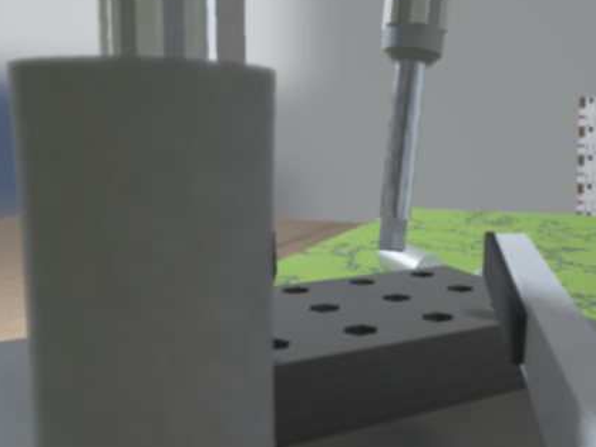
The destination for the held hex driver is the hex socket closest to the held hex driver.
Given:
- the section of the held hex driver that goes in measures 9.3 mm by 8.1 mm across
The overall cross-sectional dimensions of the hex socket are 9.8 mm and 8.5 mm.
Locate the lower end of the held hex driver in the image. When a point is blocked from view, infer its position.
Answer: (391, 250)
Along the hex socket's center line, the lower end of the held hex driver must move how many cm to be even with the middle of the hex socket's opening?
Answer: 1.46 cm
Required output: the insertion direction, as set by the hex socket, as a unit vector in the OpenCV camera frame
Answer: [0.00, 1.00, 0.08]
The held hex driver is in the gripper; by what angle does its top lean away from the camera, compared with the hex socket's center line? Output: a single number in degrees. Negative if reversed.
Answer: 6.6
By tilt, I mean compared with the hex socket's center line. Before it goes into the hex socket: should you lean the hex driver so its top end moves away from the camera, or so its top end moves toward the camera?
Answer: toward
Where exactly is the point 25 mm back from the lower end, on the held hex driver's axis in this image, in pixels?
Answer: (399, 168)
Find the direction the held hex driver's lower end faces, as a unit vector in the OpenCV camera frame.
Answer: [-0.10, 0.99, -0.04]
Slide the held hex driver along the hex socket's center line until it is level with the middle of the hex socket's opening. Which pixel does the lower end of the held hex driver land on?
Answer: (391, 298)
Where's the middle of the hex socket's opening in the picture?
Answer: (396, 297)
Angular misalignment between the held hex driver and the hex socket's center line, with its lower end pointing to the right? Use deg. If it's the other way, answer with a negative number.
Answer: -5.9
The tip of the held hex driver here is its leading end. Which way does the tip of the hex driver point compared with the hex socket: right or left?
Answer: Left
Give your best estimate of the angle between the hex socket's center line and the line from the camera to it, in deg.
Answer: 75.1
